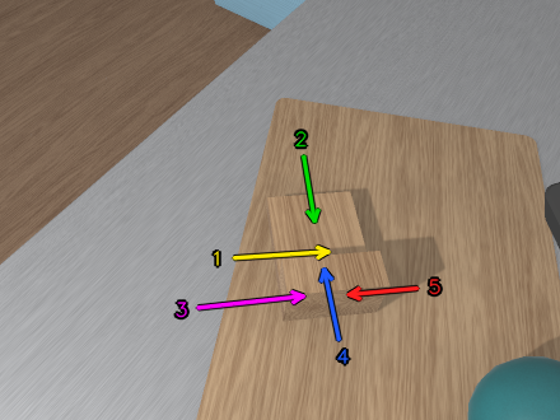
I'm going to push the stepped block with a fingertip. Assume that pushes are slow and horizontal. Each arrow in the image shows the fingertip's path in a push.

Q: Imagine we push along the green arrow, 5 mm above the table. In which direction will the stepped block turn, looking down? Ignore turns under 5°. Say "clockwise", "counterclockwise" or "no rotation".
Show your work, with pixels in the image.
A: The push goes from (303, 156) to (314, 221).
In the image, it goes mostly down.
The center of mass is at (322, 261). Projected to the push's height, it's at (321, 267).
The push's line passes through the center of mass.
Pushing down, through the center of mass, slides it with almost no turn.
Answer: no rotation
